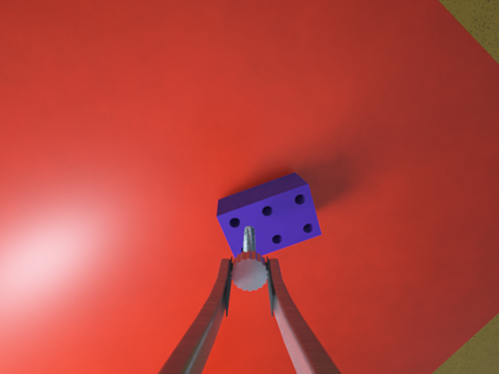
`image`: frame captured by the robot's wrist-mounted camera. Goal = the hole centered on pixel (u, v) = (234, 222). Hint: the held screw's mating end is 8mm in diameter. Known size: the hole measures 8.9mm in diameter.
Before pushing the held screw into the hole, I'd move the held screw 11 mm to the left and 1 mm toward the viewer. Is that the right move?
Not yet. Swing the held screw's back end 5 degrees to the right and 5 degrees away from the viewer, pivoting on its leading end. Then make that move, and guide it straight in.
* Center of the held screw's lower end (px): [249, 230]
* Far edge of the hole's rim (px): [235, 227]
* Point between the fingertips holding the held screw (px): [249, 265]
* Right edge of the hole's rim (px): [240, 221]
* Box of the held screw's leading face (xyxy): [244, 225, 254, 235]
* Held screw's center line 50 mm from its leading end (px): [249, 271]
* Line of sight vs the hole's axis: 28 degrees
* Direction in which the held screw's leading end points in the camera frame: [0.00, -0.24, 0.97]
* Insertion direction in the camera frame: [-0.10, -0.31, 0.95]
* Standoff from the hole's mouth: 13 mm
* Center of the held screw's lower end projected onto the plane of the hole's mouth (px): [247, 222]
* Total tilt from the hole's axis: 7 degrees
